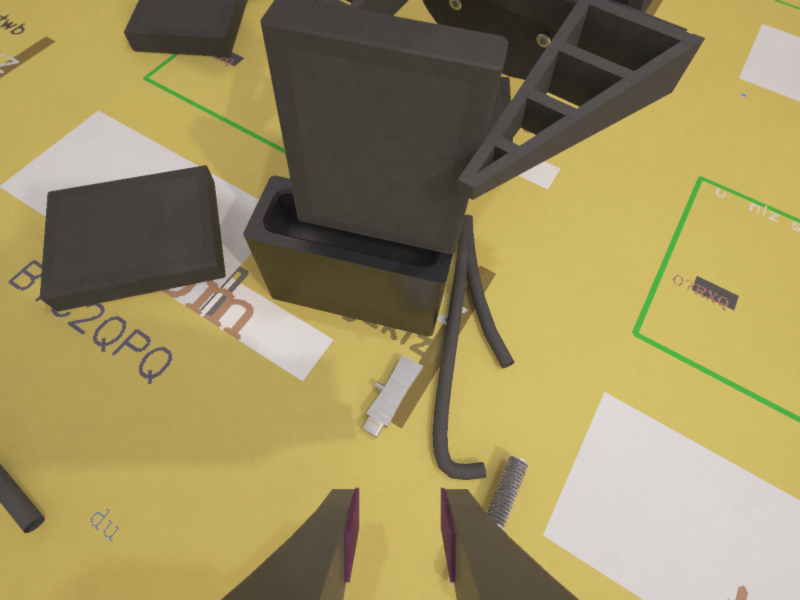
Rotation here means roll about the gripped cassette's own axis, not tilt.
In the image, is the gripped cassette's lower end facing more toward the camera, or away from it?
away
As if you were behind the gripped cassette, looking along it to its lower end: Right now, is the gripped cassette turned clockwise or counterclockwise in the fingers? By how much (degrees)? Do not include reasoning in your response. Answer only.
counterclockwise, 22 deg
